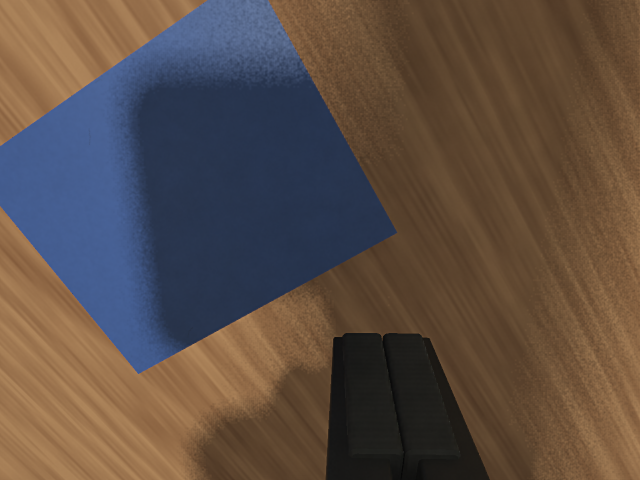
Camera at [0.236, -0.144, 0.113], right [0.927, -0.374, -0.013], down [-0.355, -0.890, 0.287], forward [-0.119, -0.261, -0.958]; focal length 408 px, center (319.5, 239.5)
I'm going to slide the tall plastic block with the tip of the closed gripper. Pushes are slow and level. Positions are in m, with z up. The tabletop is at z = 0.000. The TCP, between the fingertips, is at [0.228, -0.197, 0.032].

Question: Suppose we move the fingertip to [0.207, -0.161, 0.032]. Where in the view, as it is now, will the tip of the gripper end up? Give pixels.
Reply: [226, 250]

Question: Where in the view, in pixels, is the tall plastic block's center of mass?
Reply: [236, 170]

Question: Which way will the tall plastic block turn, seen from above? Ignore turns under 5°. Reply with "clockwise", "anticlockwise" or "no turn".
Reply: clockwise

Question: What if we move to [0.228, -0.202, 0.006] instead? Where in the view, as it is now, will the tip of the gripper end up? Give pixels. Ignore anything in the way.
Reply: [374, 324]

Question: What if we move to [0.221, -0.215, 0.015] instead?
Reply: [368, 384]

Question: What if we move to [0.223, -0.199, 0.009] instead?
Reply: [356, 325]

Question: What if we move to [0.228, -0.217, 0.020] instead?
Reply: [399, 397]
